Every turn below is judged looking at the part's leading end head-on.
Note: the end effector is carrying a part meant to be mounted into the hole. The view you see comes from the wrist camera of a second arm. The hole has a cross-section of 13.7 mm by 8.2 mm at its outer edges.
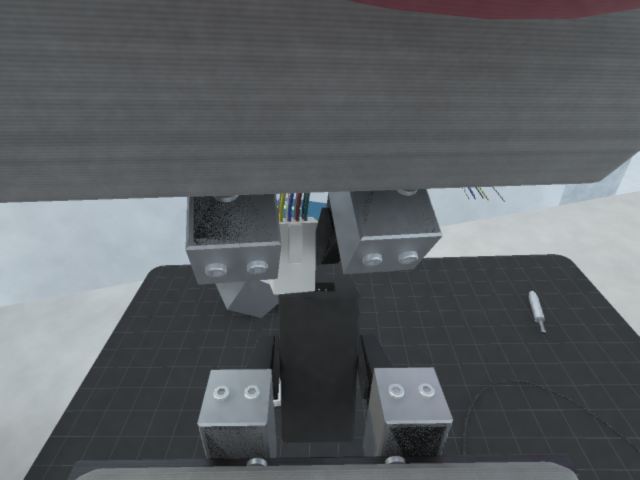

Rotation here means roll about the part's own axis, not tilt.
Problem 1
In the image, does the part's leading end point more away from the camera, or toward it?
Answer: away
